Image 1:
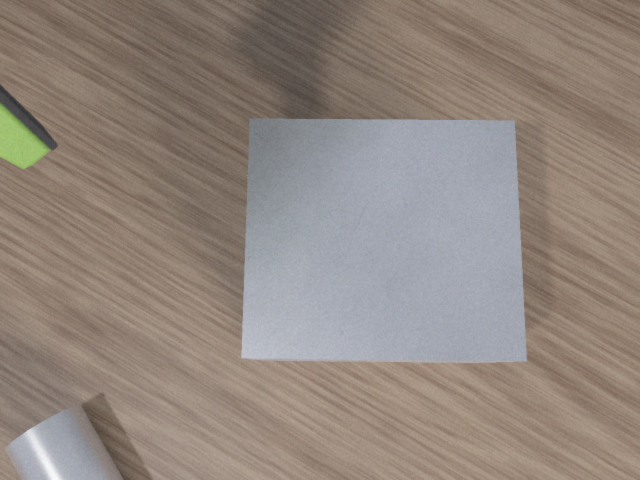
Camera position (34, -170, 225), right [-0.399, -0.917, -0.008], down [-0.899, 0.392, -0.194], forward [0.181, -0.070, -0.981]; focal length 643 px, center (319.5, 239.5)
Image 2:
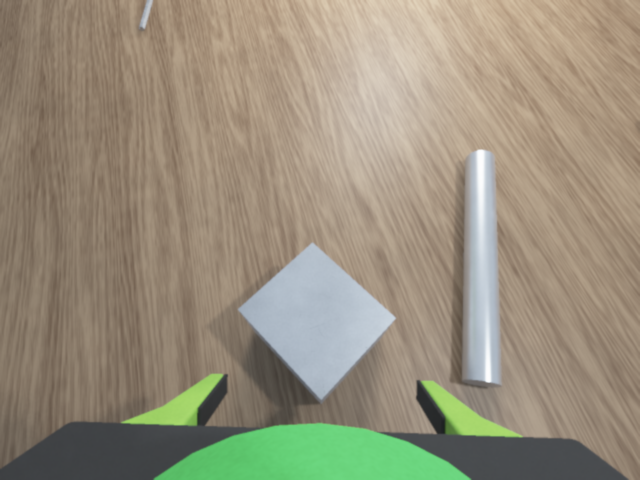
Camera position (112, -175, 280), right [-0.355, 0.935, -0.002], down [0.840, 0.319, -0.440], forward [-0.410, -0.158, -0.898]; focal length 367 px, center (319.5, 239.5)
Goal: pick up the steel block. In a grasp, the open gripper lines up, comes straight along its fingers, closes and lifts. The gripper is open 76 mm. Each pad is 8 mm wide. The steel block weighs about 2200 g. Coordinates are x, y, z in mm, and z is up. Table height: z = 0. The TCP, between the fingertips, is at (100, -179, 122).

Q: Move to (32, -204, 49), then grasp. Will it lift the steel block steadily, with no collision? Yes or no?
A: No

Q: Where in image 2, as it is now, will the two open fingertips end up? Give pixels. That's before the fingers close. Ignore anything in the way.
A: (265, 276) and (379, 279)

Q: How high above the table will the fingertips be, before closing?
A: 49 mm

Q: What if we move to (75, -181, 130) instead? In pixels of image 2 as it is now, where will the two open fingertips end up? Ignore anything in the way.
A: (245, 317) and (430, 322)

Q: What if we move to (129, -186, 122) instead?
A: (176, 453) and (379, 460)

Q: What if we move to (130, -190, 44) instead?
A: (217, 439) and (351, 444)

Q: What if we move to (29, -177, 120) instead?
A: (299, 239) and (456, 243)

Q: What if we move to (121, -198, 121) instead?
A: (160, 418) and (355, 424)

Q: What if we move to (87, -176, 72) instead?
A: (264, 369) and (405, 373)

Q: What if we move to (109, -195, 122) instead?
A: (182, 388) and (372, 394)

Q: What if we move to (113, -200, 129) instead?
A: (158, 394) and (358, 401)
